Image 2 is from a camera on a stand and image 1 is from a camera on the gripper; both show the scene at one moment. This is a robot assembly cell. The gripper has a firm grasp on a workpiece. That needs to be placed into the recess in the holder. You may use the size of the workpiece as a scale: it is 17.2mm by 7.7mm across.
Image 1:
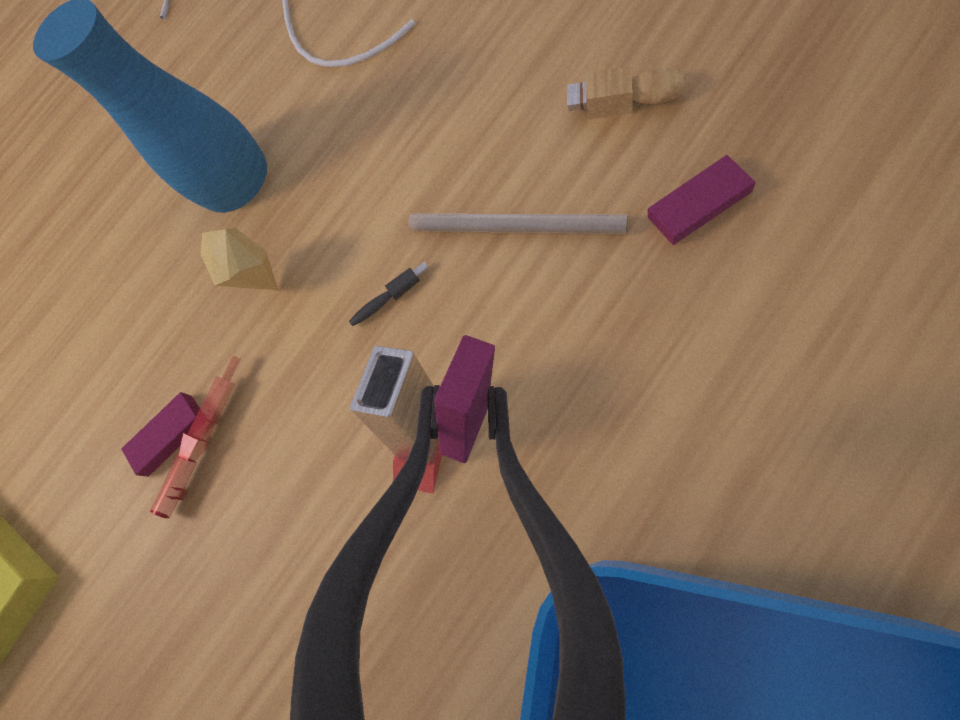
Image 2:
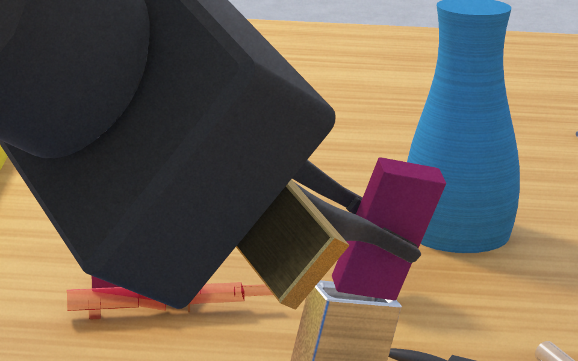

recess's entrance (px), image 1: (381, 379)
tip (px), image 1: (464, 430)
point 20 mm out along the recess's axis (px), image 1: (358, 349)
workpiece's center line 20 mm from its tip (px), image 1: (464, 403)
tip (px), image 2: (363, 288)
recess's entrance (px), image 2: (356, 292)
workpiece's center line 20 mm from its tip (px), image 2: (389, 226)
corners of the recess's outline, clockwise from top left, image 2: (321, 283), (378, 288), (391, 301), (332, 296)
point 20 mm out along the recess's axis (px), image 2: (372, 230)
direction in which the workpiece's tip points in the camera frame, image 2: [-0.30, 0.83, 0.48]
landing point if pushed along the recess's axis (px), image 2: (348, 346)
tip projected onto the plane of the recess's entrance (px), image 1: (477, 452)

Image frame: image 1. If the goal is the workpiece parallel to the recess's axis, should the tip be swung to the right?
yes

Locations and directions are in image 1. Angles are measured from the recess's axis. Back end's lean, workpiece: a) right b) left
a

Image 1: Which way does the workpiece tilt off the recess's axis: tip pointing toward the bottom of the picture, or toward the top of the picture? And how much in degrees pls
3 degrees up

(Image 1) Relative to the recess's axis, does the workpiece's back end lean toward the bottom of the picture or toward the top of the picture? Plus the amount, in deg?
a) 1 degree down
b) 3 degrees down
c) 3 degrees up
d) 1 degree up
b

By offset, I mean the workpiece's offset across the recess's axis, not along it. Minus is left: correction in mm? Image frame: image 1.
-32.8 mm

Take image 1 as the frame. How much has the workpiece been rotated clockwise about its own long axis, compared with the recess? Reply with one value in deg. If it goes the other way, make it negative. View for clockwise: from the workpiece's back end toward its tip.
5

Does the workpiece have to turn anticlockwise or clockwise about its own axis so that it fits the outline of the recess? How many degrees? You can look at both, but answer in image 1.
5 degrees anticlockwise

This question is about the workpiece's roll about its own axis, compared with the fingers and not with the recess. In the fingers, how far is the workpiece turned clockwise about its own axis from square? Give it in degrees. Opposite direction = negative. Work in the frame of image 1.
21

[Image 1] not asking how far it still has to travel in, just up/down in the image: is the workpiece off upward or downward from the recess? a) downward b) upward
a

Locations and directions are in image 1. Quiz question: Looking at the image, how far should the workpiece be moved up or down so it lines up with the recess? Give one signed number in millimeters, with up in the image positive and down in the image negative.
+28.0 mm

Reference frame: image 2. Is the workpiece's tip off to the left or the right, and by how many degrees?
The left, 7°

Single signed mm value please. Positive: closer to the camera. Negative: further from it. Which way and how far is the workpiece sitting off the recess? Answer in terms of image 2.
43.1

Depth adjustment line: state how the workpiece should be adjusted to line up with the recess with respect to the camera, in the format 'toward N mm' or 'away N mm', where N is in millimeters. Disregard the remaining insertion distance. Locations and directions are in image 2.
away 43.1 mm
